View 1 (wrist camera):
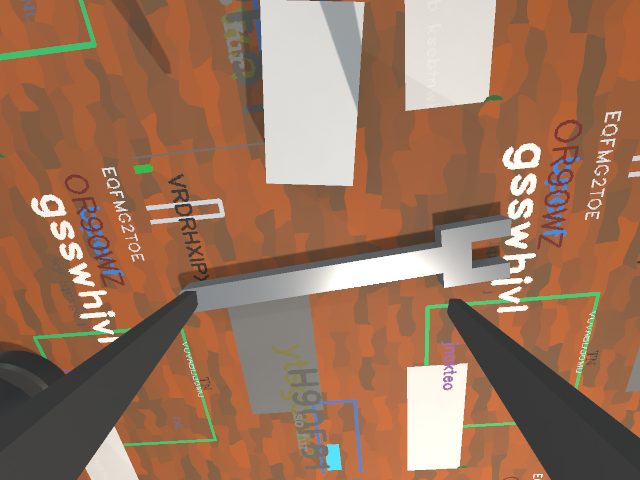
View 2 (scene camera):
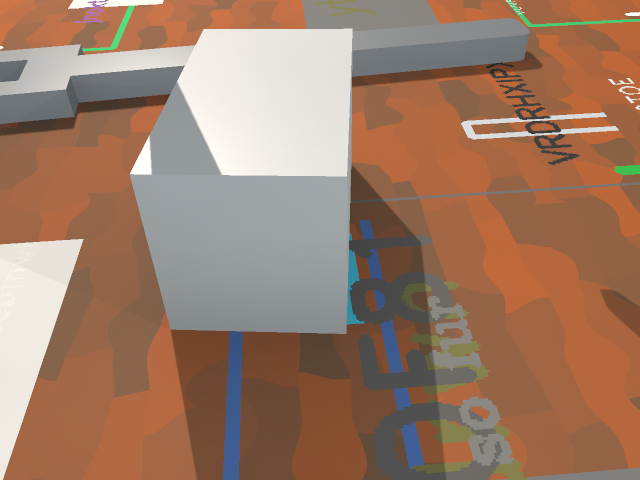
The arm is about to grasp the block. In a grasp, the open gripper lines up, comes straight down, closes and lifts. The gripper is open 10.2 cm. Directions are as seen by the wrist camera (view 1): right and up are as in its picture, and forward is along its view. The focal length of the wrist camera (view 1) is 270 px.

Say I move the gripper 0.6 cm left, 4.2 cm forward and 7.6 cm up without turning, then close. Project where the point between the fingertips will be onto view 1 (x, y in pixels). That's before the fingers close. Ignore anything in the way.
(311, 149)

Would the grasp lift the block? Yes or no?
No

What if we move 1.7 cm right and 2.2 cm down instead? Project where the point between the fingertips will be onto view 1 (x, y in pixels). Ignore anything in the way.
(363, 355)

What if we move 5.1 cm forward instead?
(321, 282)

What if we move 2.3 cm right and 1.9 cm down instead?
(379, 348)

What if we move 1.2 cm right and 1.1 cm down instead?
(350, 328)
